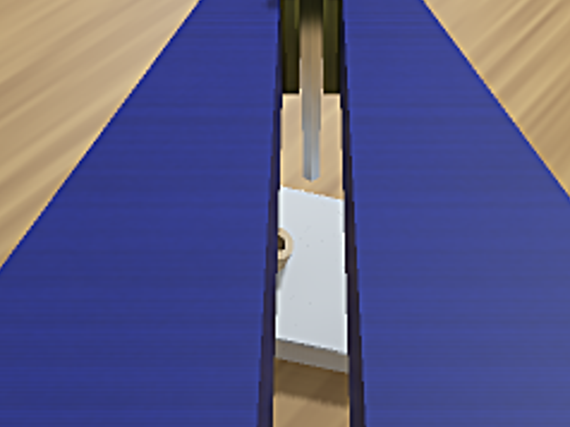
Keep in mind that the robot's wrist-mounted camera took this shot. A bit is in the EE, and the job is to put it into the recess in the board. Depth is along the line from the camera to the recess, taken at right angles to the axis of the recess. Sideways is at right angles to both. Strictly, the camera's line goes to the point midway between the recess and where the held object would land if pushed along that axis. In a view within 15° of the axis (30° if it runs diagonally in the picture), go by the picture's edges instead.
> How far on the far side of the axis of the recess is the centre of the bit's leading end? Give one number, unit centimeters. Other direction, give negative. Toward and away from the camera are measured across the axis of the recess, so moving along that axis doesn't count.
-0.20

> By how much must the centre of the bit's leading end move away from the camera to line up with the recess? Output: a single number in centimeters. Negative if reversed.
0.20

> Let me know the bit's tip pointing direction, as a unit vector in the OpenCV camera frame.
[0.00, 0.53, 0.85]

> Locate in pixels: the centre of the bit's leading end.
[311, 173]

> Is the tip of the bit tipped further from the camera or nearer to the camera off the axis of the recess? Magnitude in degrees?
20 deg further

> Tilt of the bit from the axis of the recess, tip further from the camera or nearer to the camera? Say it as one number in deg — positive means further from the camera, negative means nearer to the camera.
20

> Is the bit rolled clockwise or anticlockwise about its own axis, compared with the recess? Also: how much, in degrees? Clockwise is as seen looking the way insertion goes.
Unclear from this view: somewhere between 1 deg anticlockwise and 40 deg anticlockwise. I'd look again from closer, or from another side.

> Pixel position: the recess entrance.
[275, 242]

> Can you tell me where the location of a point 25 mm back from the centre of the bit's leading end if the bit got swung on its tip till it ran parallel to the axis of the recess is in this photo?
[354, 80]

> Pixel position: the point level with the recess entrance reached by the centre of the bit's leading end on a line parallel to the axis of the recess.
[274, 252]

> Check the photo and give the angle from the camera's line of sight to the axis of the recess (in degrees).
34

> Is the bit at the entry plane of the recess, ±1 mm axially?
no

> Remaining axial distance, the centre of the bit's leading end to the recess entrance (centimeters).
2.52 cm

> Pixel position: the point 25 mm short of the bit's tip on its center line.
[311, 114]

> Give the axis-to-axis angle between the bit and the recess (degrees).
22
